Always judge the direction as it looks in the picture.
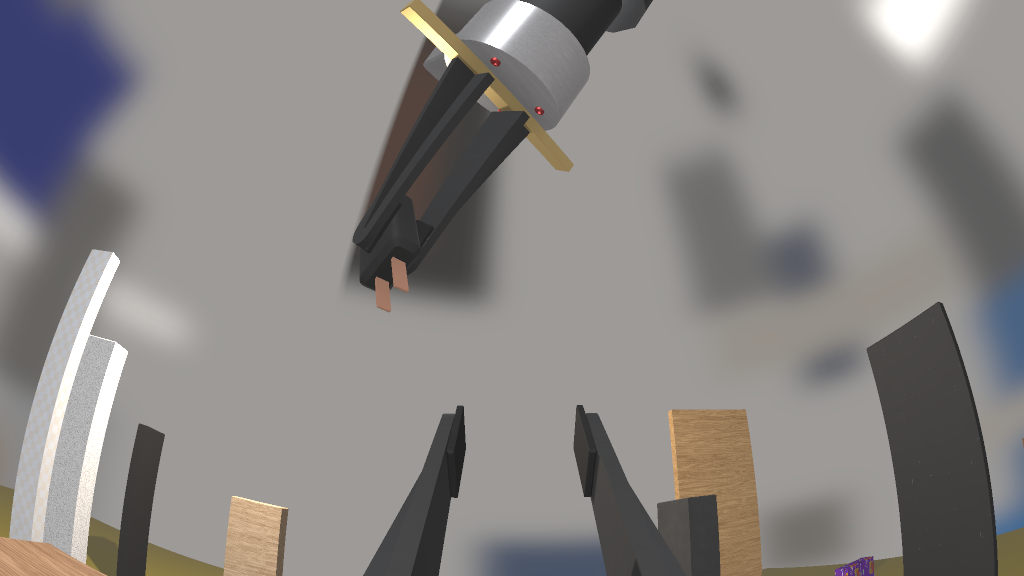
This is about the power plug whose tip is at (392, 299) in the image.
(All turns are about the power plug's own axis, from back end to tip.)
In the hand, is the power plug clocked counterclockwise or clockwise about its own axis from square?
counterclockwise
